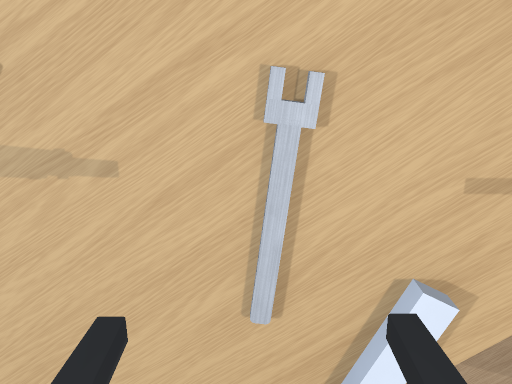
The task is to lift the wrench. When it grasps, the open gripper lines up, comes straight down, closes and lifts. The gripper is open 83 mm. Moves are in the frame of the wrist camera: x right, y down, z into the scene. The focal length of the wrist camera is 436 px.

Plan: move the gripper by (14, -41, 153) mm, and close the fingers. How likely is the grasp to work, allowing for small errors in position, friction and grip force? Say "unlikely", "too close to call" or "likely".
too close to call
